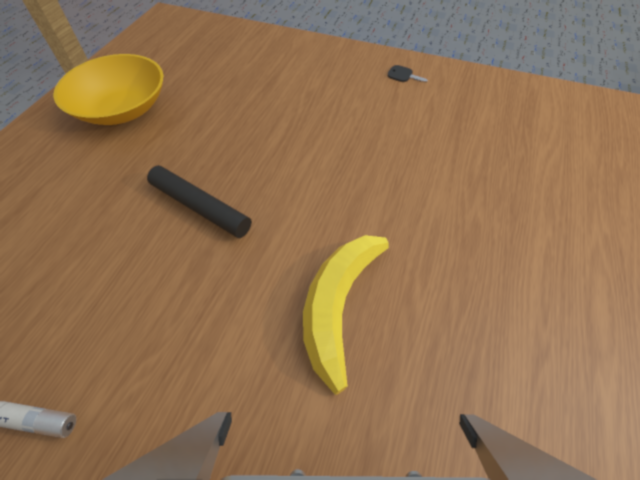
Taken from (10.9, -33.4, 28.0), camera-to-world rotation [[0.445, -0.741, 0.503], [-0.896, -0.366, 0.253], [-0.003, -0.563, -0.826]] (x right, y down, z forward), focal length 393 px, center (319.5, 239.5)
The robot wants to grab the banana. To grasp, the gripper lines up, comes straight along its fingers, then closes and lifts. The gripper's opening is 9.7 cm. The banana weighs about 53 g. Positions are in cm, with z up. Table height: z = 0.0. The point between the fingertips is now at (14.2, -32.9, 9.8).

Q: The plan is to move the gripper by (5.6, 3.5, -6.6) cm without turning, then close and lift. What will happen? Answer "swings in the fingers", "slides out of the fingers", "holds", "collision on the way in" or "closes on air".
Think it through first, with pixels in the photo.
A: Open fingertips: (253, 328) and (400, 329)
Their height above the table: 3.3 cm
Way in: clear.
Between the pads: nothing. They close 1.0 cm short of it.
Answer: closes on air

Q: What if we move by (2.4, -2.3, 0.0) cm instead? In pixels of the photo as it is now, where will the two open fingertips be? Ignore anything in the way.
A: (305, 389) and (524, 391)

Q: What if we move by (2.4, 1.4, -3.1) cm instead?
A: (246, 371) and (428, 373)
